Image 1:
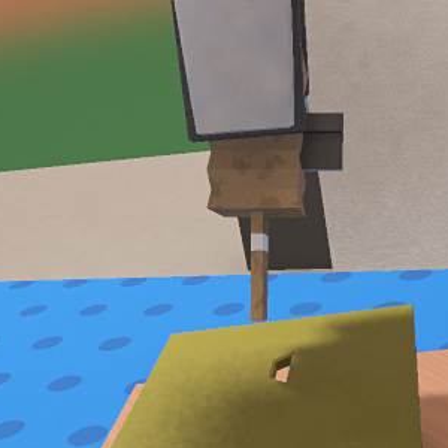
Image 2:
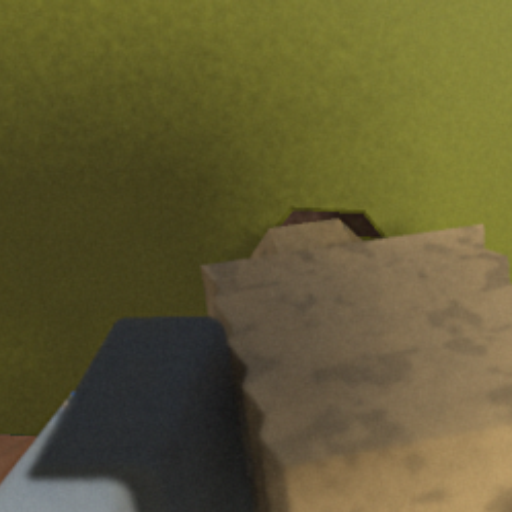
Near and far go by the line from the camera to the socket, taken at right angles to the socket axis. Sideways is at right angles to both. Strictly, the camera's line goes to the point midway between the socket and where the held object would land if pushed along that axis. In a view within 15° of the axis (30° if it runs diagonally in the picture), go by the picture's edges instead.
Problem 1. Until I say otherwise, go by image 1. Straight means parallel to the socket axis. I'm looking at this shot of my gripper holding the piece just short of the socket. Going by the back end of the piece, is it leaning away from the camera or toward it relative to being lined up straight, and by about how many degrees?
Away from the camera, 18°
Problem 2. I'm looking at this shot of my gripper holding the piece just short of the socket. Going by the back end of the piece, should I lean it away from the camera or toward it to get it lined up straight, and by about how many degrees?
Toward the camera, 18°
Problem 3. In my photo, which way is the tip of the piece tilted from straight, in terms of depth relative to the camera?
Toward the camera
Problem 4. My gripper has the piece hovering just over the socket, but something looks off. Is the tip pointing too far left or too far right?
Too far left.
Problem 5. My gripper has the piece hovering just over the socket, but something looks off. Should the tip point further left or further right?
Further right.
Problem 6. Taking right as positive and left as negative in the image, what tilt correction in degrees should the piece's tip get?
11°
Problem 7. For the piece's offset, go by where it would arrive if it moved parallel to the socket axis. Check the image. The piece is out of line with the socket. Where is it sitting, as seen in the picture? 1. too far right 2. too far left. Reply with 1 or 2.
2
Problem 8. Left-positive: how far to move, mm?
-2.5 mm
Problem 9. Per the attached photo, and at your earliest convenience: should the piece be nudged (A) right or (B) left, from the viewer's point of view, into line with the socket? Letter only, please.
A
